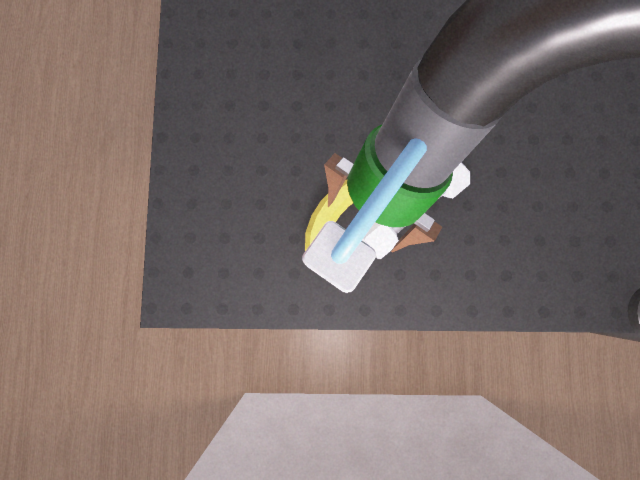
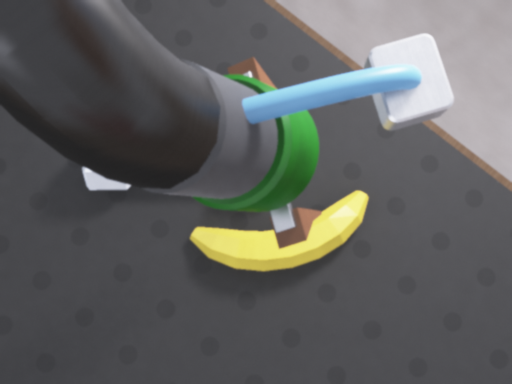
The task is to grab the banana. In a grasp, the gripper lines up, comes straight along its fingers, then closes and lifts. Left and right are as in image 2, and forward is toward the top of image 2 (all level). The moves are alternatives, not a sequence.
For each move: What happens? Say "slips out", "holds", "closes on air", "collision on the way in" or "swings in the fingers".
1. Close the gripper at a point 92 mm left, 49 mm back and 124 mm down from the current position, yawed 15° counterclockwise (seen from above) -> slips out
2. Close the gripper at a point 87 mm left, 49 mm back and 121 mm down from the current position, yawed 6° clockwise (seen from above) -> slips out
